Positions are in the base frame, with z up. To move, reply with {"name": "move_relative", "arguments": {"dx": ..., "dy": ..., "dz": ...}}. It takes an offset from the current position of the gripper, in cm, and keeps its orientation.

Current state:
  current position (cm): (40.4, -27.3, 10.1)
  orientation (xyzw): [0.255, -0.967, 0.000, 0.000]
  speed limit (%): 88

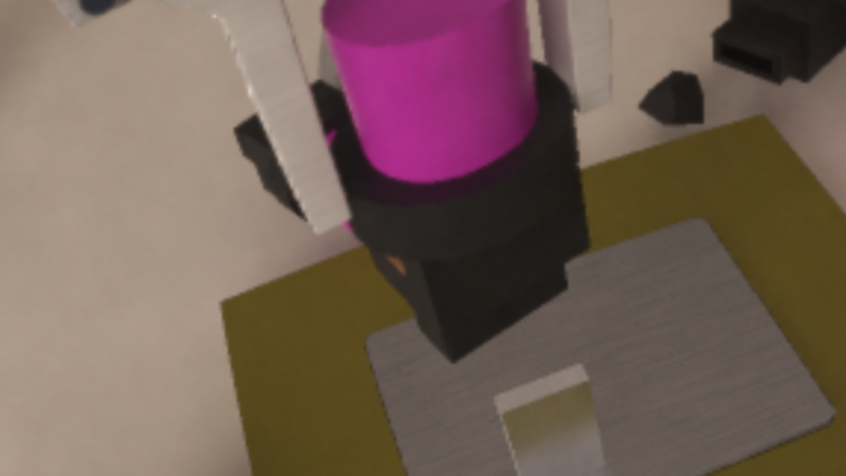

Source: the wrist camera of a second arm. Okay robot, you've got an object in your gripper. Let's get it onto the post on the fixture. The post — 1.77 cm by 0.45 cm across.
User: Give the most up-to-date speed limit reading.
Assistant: 88%
